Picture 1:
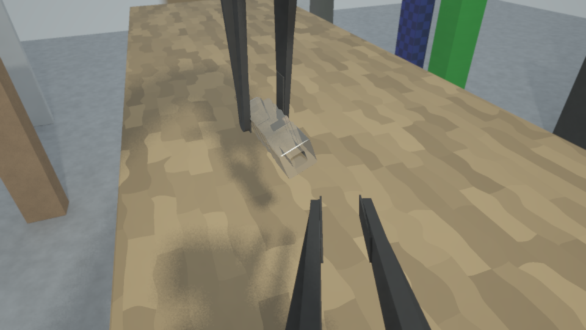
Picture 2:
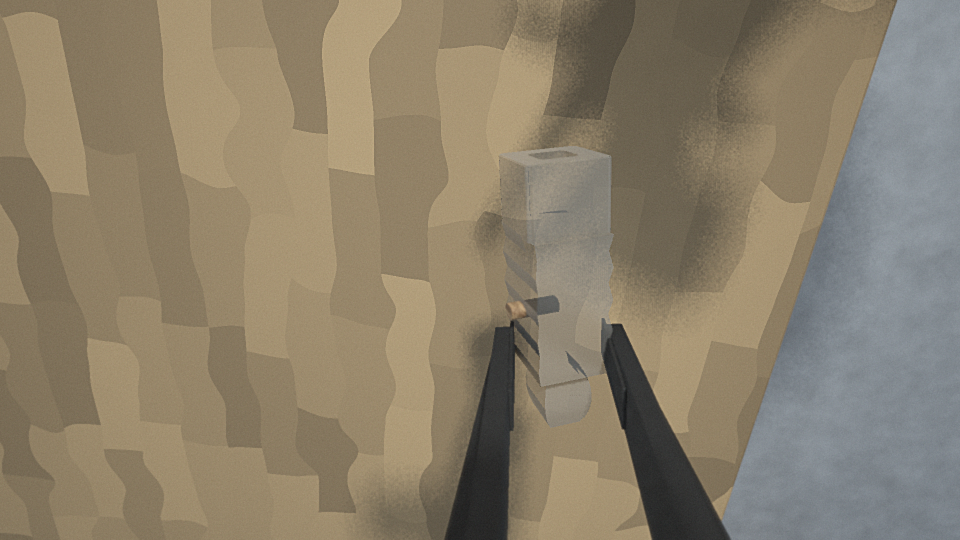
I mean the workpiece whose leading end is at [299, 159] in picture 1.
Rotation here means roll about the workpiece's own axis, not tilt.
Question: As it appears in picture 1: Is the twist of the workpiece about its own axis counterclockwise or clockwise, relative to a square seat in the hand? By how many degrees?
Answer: 20° counterclockwise
